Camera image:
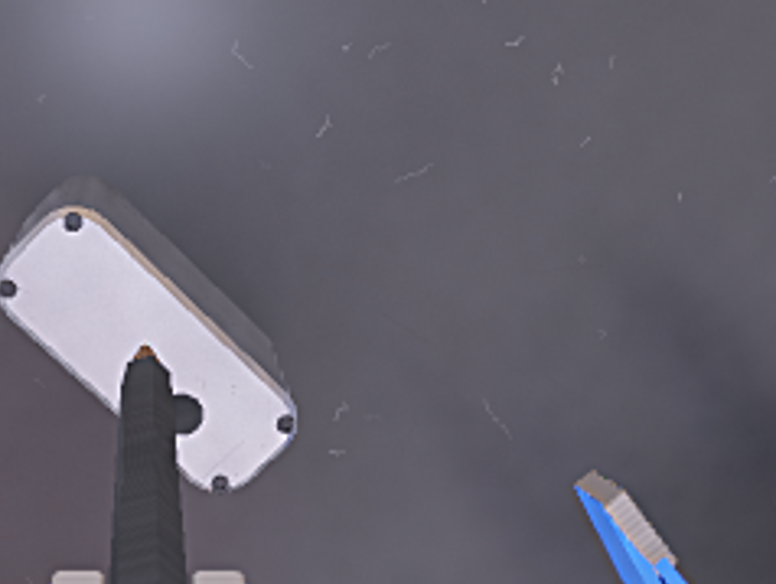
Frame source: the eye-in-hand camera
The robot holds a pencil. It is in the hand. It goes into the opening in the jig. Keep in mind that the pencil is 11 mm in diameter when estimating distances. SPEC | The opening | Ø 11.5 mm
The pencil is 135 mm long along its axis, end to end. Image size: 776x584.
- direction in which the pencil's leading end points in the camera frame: [-0.01, -0.28, 0.96]
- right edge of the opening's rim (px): [203, 413]
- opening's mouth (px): [180, 414]
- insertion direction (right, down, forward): [0.00, -0.29, 0.96]
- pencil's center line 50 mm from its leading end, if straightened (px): [145, 424]
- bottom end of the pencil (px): [145, 343]
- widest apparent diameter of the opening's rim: 46 px
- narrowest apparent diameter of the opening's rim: 43 px

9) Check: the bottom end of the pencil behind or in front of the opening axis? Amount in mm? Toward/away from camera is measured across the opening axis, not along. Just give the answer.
in front, 22.6 mm

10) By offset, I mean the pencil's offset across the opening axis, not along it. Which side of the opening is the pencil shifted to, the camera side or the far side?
The camera side, 22.6 mm.
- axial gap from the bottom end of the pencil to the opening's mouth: 11.0 mm
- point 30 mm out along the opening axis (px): [185, 464]
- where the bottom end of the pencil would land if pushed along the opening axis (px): [145, 329]
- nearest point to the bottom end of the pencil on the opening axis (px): [182, 431]
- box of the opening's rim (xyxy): [158, 393, 203, 435]
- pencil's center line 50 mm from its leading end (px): [146, 422]
